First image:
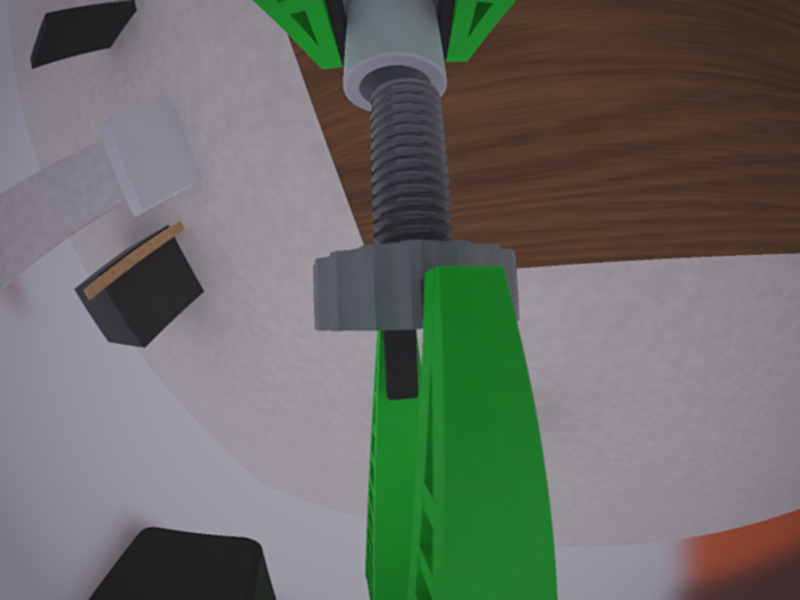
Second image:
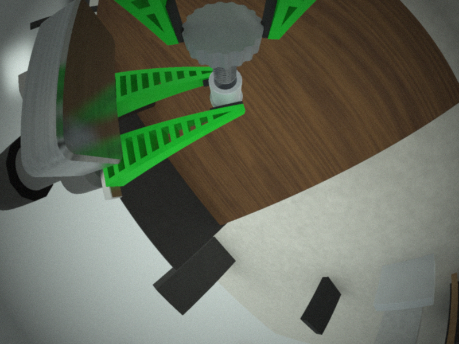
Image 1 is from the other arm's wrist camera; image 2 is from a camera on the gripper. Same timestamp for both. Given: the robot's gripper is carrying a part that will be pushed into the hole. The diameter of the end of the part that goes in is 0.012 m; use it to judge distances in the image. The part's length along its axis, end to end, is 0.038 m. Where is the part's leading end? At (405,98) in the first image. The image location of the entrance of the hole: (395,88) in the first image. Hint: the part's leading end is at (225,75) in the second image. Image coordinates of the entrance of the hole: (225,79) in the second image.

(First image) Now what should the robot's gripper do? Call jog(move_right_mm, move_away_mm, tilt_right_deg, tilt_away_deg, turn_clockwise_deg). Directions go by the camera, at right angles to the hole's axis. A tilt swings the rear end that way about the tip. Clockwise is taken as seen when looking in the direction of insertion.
jog(-1.6, -0.3, 0, 0, 0)
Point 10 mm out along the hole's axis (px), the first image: (397,135)
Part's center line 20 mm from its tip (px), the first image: (411,205)
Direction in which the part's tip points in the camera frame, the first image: [-0.04, -1.00, 0.05]
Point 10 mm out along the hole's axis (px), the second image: (224,69)
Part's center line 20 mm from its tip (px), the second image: (223,52)
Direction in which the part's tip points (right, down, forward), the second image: [0.00, 0.03, 1.00]
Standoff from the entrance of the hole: 2.1 mm
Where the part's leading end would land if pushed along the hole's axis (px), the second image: (225,77)
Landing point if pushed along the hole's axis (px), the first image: (404,88)

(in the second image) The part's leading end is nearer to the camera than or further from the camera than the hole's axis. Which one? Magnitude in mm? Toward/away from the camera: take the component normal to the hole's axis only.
1.6 mm further

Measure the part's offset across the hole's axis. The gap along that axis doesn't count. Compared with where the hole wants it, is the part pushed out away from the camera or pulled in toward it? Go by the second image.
Pushed out
